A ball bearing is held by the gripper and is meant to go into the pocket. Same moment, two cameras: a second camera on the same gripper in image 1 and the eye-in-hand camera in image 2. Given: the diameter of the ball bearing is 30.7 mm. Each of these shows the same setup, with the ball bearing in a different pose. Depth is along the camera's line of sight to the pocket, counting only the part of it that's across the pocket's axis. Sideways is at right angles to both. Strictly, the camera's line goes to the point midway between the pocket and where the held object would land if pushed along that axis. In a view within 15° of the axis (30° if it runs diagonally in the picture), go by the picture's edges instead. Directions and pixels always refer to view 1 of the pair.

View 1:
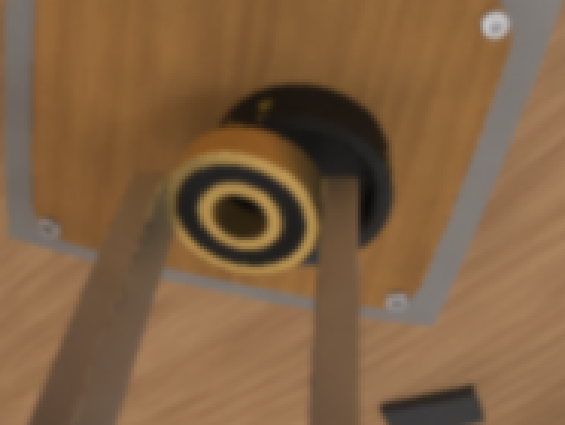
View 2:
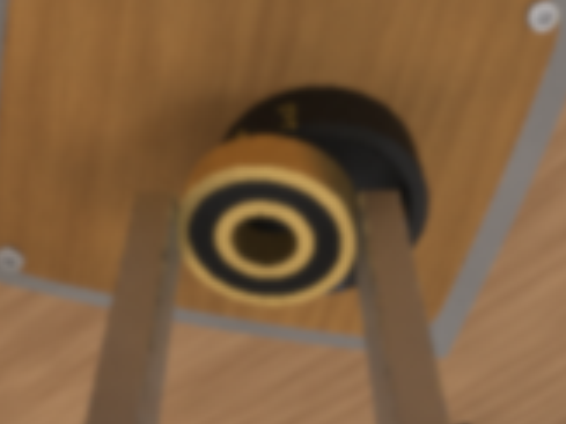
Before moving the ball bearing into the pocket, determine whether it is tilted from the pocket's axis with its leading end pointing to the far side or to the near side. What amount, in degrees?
1.6° to the near side
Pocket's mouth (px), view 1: [297, 196]

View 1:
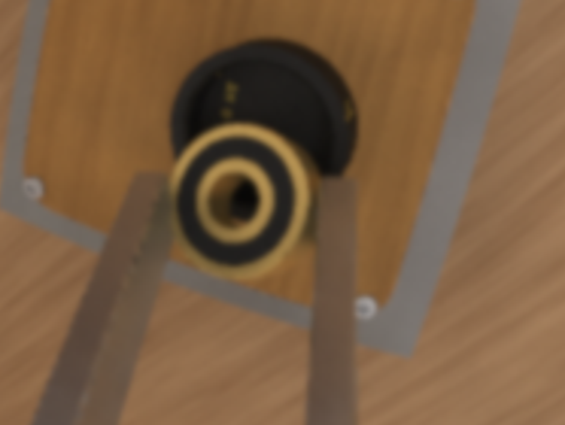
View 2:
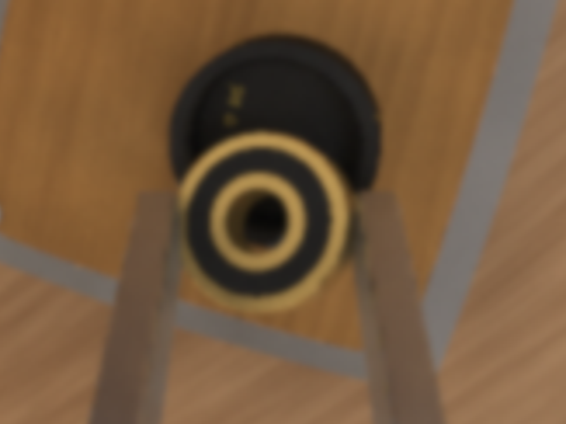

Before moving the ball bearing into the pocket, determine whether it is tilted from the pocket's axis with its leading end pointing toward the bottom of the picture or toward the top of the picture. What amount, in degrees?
23.7° down
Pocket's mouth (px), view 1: [256, 137]

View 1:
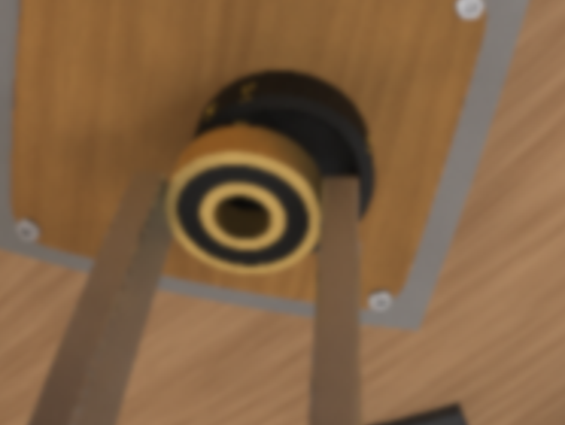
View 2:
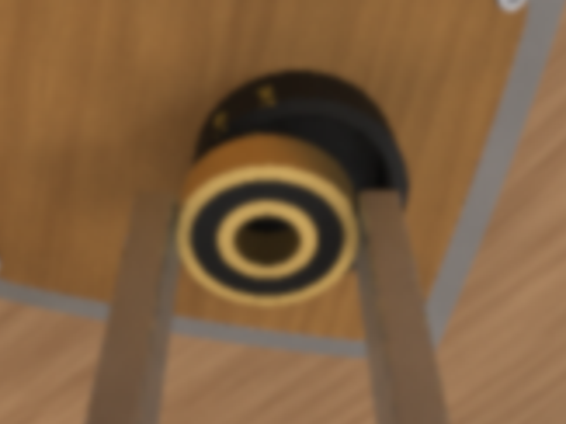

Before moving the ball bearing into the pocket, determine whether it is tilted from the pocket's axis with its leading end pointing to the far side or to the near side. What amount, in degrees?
5.7° to the near side
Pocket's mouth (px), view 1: [279, 181]

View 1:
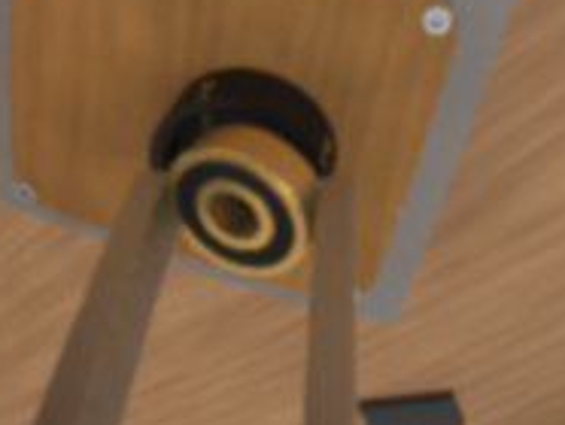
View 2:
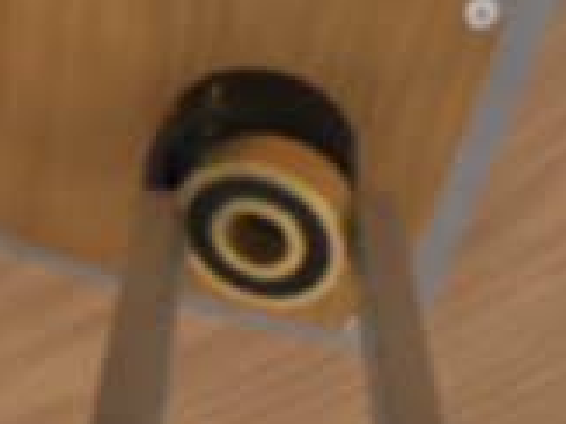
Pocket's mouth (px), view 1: [235, 177]

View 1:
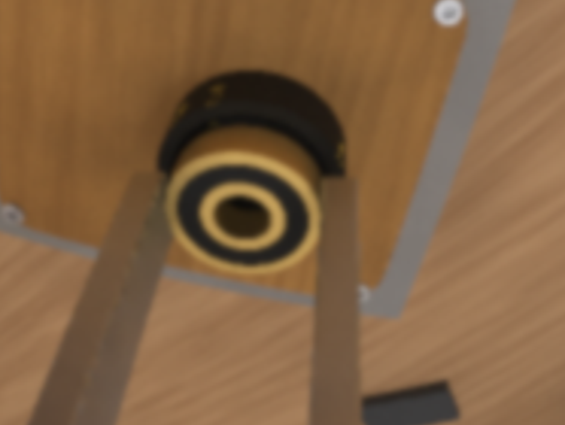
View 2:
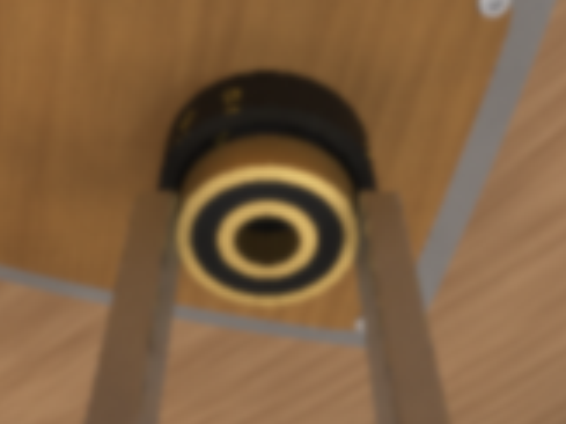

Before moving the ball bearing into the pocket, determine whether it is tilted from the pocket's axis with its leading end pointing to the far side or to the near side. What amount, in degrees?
0.0°
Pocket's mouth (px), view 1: [249, 183]
